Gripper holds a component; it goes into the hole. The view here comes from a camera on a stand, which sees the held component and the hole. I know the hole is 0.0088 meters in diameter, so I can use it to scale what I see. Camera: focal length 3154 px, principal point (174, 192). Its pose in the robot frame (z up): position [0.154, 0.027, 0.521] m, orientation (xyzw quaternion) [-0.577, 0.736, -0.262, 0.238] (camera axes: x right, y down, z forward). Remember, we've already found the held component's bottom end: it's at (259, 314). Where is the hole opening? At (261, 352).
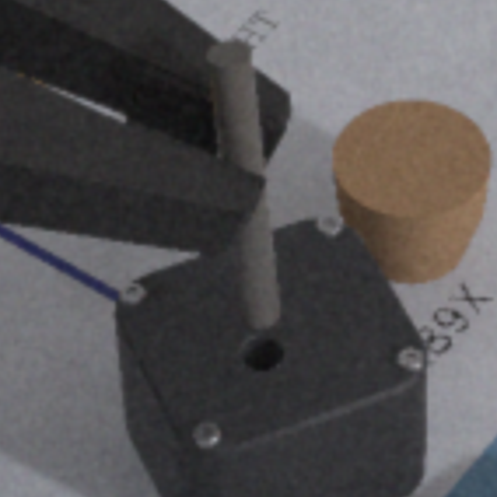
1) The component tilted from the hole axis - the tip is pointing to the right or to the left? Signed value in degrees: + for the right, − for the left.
+3
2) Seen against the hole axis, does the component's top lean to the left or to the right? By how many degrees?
3 degrees left
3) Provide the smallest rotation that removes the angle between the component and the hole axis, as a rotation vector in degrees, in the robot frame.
[1, -10, 0]
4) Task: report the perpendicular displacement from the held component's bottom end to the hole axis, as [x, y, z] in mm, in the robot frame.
[-0.1, 0.0, 0.0]
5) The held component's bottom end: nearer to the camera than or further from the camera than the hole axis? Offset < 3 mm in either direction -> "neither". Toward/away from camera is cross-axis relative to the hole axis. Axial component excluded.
neither
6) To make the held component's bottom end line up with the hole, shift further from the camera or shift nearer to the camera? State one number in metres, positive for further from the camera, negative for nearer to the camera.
0.000
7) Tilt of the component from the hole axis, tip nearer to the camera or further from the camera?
Nearer
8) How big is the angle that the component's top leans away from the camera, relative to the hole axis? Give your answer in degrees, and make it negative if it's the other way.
+9
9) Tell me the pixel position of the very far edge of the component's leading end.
(259, 300)
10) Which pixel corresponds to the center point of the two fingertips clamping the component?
(264, 178)
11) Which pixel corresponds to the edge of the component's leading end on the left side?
(239, 316)
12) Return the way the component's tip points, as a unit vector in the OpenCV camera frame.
[0.10, 0.77, 0.63]
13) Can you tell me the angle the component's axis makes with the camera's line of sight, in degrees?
49
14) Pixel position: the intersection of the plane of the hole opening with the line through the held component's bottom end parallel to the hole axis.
(261, 352)
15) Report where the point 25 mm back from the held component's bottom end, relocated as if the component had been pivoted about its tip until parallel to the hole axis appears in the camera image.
(256, 233)
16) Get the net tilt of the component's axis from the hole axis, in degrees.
10
